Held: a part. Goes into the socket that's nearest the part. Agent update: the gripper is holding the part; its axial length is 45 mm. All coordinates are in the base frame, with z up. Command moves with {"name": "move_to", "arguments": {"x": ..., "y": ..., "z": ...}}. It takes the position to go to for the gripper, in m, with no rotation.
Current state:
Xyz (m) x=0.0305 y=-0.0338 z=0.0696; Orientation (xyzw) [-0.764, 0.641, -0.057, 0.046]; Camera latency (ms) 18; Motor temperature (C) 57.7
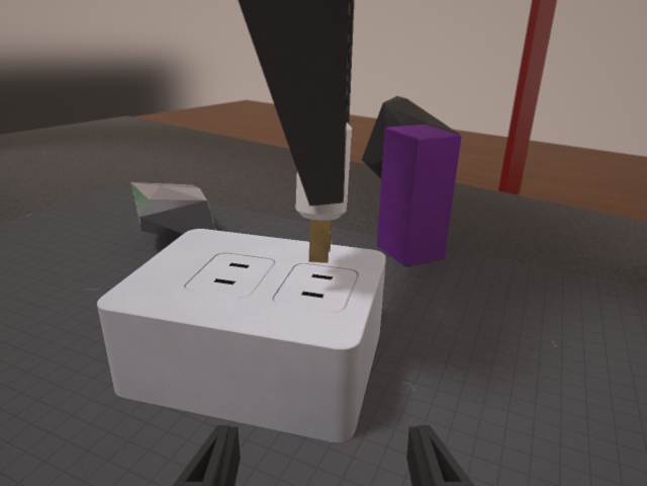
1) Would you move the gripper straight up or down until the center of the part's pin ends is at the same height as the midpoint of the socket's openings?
{"name": "move_to", "arguments": {"x": 0.0305, "y": -0.0338, "z": 0.0590}}
